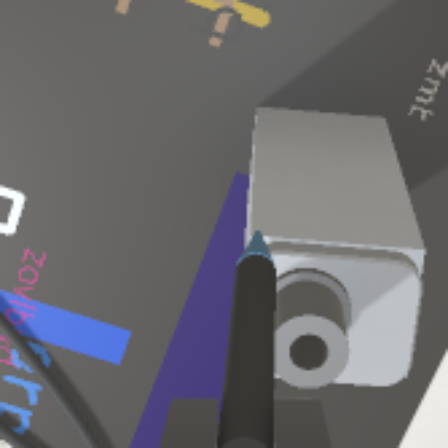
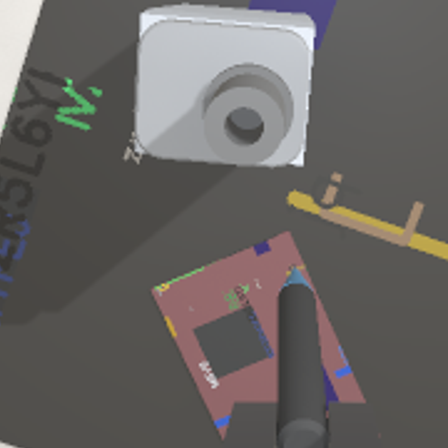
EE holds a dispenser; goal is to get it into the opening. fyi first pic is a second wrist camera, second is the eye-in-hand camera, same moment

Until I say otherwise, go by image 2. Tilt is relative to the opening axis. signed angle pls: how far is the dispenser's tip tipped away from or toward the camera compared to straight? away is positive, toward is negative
+1.9°
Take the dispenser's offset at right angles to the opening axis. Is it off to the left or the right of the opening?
right
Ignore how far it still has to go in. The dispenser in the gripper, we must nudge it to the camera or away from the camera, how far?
To the camera, 30 mm.
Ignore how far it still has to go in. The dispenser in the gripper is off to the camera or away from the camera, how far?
Away from the camera, 30 mm.
